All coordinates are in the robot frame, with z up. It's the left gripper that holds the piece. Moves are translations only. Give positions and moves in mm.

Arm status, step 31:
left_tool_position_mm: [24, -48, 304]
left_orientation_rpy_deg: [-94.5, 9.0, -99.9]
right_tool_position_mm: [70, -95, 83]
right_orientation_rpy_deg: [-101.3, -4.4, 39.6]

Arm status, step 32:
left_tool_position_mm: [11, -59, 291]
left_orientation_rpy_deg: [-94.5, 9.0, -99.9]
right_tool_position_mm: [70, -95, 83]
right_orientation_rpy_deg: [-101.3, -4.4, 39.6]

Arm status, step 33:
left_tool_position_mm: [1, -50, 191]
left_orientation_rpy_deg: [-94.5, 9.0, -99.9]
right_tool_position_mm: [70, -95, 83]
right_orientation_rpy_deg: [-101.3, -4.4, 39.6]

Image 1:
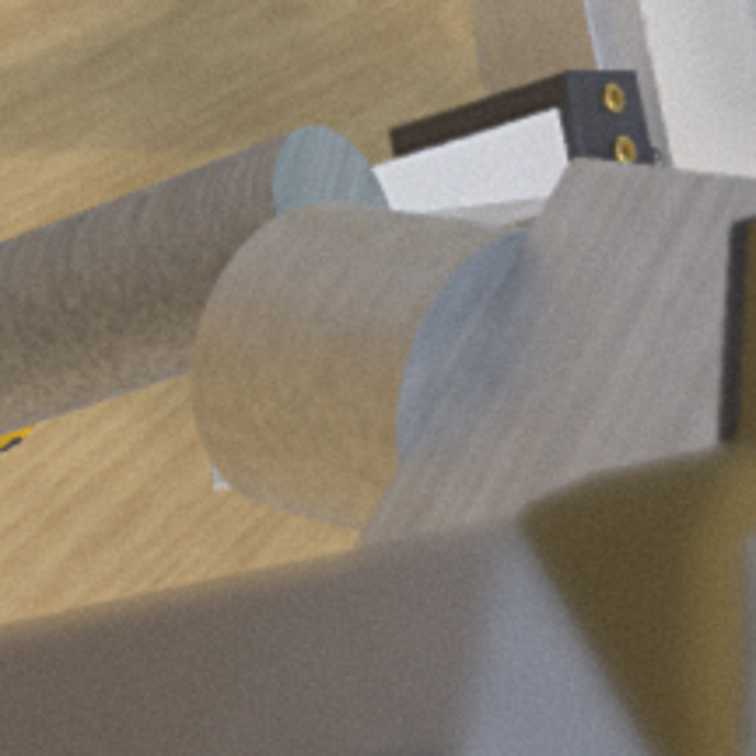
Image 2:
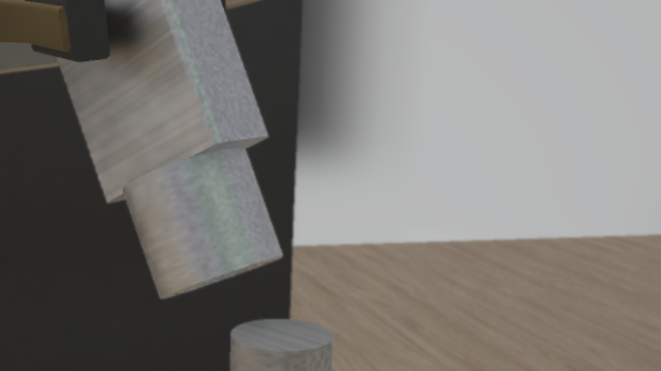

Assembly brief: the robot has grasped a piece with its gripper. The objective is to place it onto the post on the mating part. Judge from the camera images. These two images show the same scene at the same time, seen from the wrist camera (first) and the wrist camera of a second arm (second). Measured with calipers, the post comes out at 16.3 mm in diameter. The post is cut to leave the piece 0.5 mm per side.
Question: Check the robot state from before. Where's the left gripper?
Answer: [1, -50, 191]
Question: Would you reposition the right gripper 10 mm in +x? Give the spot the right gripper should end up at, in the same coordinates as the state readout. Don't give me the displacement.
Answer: [80, -95, 83]
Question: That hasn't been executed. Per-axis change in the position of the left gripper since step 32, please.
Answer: [-10, 9, -100]
